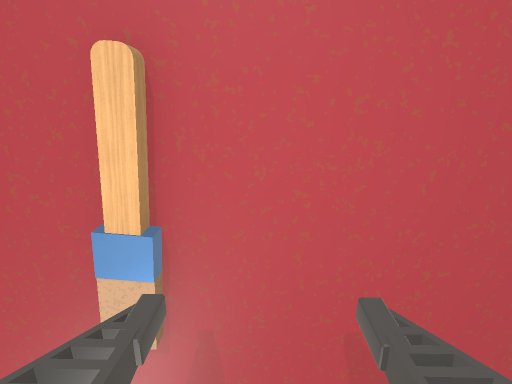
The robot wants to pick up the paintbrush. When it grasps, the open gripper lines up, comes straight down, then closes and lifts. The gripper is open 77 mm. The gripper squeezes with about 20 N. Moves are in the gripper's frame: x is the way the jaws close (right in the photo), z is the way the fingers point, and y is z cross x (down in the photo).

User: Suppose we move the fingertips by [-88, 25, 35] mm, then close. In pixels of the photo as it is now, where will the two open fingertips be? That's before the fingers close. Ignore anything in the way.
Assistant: [33, 297] and [171, 300]

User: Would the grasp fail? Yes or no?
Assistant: No

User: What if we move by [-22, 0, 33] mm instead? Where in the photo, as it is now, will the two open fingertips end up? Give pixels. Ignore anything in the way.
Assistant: [144, 262] and [292, 264]

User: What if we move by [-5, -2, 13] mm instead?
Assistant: [164, 281] and [335, 283]

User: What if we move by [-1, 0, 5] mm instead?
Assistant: [166, 298] and [349, 300]

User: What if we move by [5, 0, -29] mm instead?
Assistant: [152, 365] and [402, 371]
